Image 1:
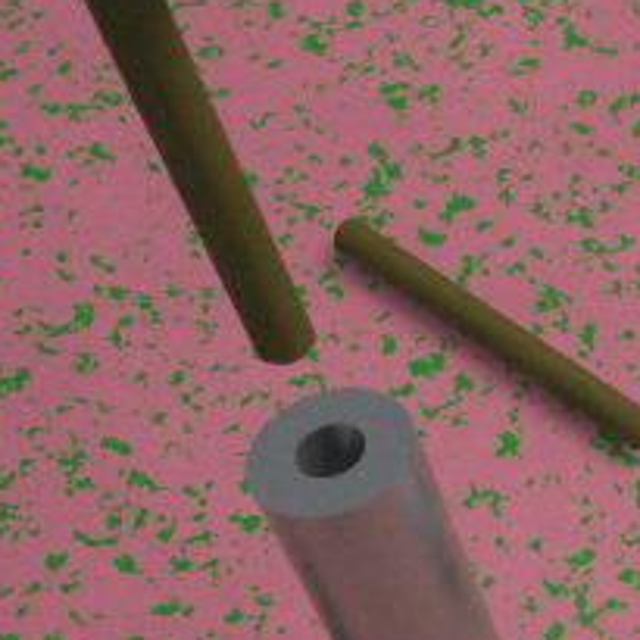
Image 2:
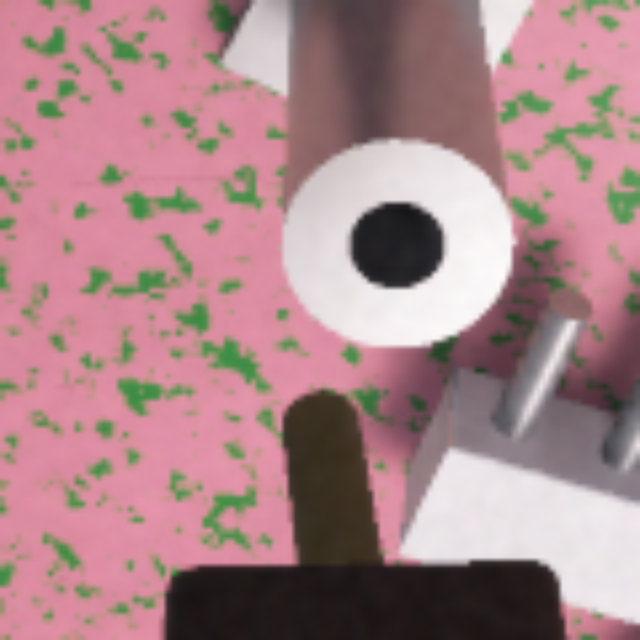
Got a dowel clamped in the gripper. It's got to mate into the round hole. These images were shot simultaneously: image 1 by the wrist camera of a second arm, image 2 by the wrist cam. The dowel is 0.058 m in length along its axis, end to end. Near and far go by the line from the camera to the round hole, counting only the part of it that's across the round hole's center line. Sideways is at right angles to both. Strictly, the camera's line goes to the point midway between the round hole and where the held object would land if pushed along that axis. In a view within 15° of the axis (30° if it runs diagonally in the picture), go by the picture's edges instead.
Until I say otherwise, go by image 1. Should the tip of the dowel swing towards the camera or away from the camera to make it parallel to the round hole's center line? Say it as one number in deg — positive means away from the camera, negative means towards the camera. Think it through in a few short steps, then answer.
If it were straight, the dowel would be seen about 50° from end-on
It's seen about 55° from end-on
Its rear end leans 55 - 50 = 5° away from the camera, so its tip points towards the camera
So: 5
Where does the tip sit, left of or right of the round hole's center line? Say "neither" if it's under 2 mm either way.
neither
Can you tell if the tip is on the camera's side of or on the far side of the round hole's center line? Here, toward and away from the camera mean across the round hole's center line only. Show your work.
Image 1: tip at [289, 349], round hole at [330, 450]
Image 2: tip at [320, 420], round hole at [397, 245]
Let g be the gap along the axis, d the offset away from image 1's camera, and s the offset to the right in image 1
s ≈ 0.6 mm
In image 1 it looks 9.8 mm out along the axis: 0.73 g + 0.68 d = 9.8
In image 2 it looks -6.2 mm across the axis (right is positive): 0.89 d + 0.45 s = -6.2
Solving: g = 20.2 mm, d = -7.3 mm
So: camera's side
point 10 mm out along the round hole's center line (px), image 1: [298, 382]
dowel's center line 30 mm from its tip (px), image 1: [152, 57]
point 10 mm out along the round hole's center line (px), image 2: [400, 305]
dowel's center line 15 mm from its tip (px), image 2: [334, 524]
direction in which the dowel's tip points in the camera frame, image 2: [-0.10, -0.32, 0.94]
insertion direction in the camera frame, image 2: [-0.04, -0.36, 0.93]
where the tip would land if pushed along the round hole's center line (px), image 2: [320, 292]
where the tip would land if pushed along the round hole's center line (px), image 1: [356, 493]
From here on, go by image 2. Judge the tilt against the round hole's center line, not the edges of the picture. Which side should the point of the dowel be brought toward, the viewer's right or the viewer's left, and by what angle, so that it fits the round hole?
The viewer's right, 4°
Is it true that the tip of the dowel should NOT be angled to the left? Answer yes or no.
yes
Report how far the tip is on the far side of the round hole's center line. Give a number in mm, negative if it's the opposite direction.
3.9
